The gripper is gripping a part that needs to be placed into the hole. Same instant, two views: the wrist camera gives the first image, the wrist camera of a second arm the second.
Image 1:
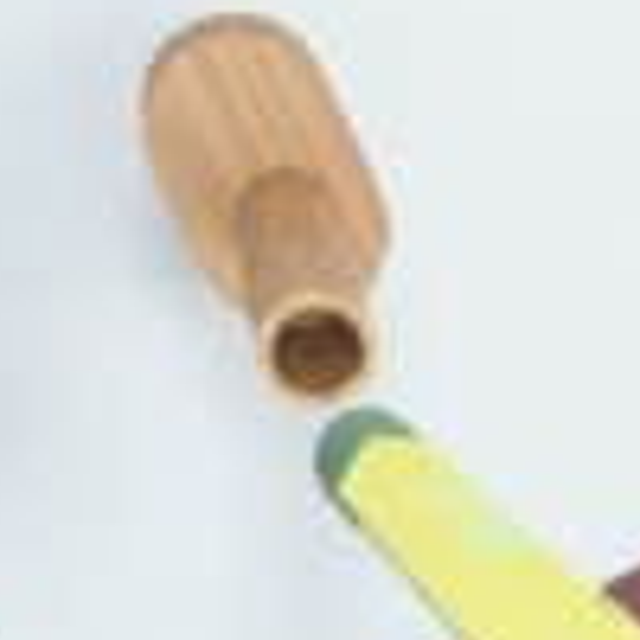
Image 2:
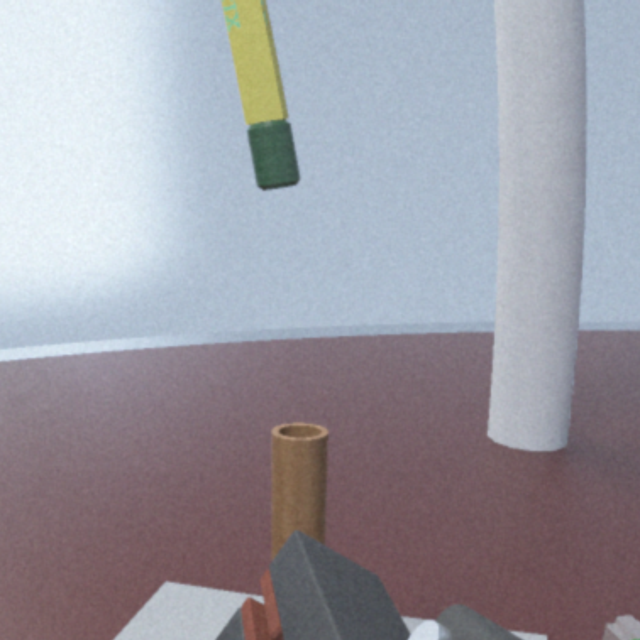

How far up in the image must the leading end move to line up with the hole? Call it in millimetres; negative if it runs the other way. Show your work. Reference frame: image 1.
Leading end at [365, 458], hole at [317, 351]
Gap along the axis ≈ 48.8 mm
Pushed straight in, it lands at [325, 304]
Its miss has a component of 46.9 px up in the image
Scale that way ≈ 10.4 px/mm
Offset = 46.9 / 10.4 = 4.5 mm
Final answer: -4.5
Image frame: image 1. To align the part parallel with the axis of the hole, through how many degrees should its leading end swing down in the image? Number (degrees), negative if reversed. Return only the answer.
-7
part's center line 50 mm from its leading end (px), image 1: [506, 600]
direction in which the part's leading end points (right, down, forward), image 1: [-0.20, -0.18, 0.96]
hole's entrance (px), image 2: [299, 431]
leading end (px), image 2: [279, 188]
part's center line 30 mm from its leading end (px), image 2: [250, 34]
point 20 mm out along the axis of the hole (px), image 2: [300, 334]
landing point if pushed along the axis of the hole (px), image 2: [281, 435]
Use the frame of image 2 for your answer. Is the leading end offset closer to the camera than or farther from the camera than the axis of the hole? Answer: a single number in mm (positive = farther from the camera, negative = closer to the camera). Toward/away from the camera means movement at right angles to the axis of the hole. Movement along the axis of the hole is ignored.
-2.8
